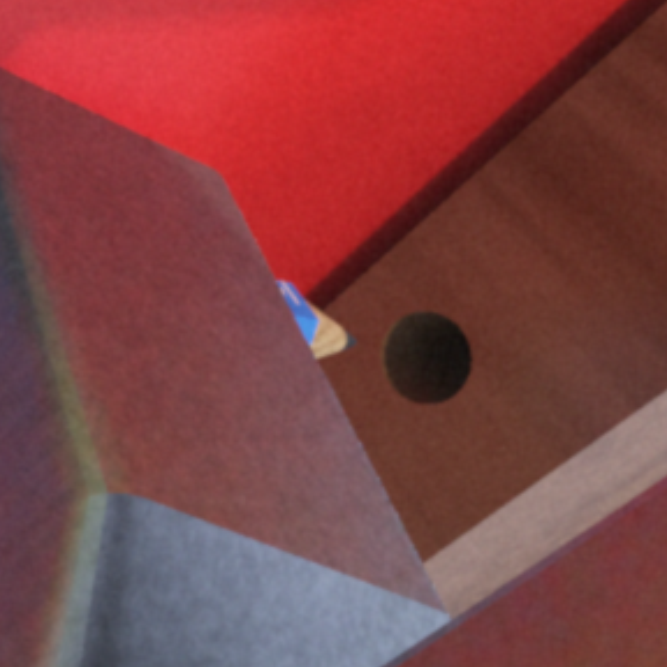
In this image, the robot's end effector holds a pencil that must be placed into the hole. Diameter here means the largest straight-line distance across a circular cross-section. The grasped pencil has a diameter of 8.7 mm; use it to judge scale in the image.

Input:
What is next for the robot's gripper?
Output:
It's lined up and straight, so guide it straight in.
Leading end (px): [351, 341]
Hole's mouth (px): [424, 357]
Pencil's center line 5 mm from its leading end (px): [319, 335]
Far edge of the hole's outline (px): [380, 348]
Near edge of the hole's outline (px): [471, 366]
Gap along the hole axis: 12 mm
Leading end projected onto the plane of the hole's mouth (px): [423, 355]
